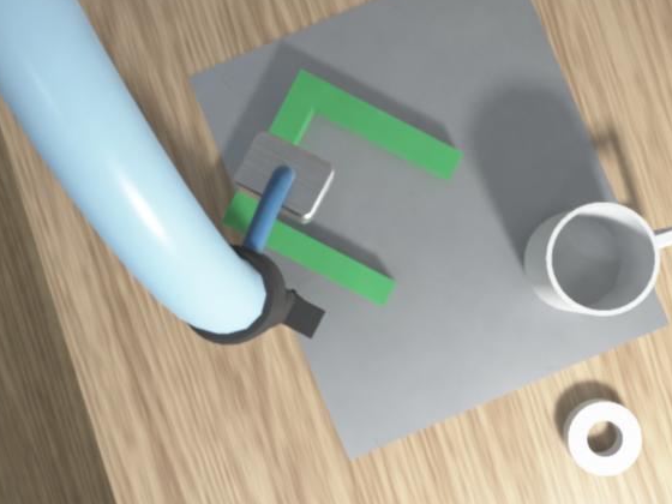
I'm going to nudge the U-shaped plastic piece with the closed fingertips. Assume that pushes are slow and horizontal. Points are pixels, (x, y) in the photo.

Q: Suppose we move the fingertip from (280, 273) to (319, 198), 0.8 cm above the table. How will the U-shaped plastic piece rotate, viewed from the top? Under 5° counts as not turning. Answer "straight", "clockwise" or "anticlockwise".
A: straight
